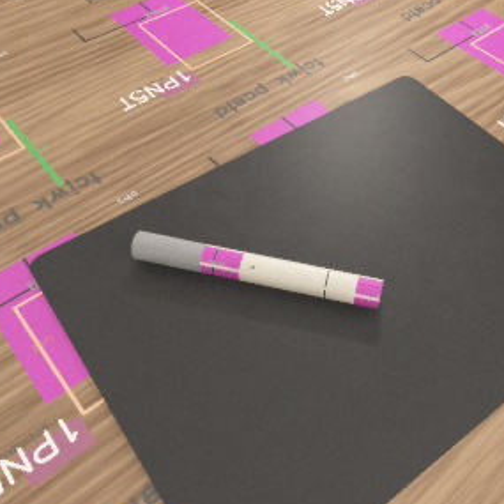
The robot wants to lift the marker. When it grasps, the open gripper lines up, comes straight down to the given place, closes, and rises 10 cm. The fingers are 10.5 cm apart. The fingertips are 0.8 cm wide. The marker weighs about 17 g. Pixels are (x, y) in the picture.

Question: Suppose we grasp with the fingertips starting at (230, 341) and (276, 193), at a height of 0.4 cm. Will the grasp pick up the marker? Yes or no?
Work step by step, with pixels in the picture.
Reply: Way in: clear.
The fingers overlap it by 1.2 cm from their tips.
Width at the pads: 1.5 cm
Once gripped, the pads press on it head-on.
Weight: about 17 g
Center of mass: (255, 268), 0.2 cm horizontally from the middle of where it's gripped
The pads can hold that.
Answer: Yes
